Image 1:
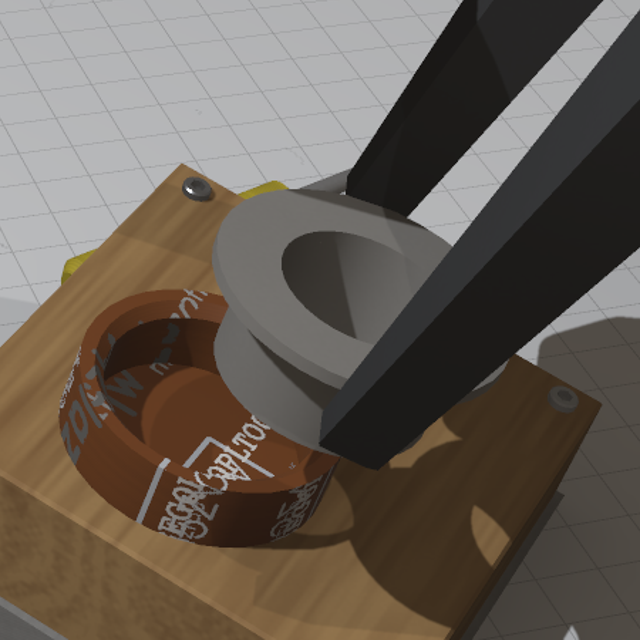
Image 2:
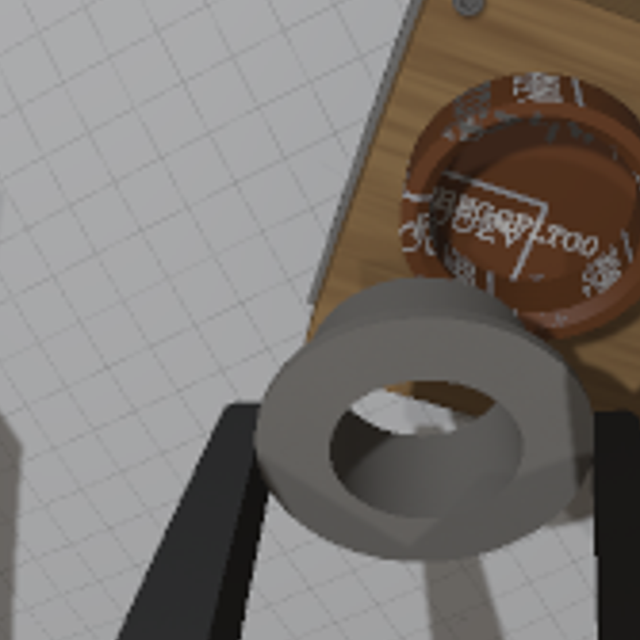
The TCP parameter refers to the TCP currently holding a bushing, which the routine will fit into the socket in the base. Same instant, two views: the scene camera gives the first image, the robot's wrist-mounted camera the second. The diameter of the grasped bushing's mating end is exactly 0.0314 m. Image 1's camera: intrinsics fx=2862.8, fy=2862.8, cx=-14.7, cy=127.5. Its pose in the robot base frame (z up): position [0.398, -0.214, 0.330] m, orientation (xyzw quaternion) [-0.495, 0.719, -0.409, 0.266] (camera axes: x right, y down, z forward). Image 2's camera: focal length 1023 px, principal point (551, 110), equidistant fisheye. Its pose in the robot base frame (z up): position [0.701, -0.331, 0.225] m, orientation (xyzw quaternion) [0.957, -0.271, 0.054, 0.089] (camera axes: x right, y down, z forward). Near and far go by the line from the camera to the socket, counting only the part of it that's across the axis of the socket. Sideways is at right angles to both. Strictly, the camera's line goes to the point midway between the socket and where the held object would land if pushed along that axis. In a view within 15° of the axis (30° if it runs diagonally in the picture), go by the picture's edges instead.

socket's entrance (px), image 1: (215, 387)
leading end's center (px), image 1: (321, 379)
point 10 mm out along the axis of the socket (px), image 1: (235, 339)
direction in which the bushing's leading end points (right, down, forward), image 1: [-0.29, 0.78, 0.55]
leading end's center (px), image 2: (421, 371)
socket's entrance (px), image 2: (537, 228)
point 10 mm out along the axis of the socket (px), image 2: (541, 262)
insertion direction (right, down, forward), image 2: [-0.06, -0.37, 0.93]
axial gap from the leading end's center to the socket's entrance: 21.8 mm
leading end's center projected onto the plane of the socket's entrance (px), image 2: (428, 287)
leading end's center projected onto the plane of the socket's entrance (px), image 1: (273, 486)
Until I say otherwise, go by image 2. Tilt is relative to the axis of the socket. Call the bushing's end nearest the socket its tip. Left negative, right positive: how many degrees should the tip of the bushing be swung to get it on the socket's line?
5°
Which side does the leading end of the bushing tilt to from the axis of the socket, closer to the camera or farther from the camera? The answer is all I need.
closer
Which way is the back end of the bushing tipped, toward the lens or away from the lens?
Away from the lens
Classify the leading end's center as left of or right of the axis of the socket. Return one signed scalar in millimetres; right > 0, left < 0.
-16.6
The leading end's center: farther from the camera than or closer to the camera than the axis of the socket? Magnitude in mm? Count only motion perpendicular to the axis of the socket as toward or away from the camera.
10.7 mm farther
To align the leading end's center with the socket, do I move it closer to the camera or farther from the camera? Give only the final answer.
closer
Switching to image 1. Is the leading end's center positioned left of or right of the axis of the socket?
right
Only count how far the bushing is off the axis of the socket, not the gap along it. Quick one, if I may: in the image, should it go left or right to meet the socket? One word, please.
left
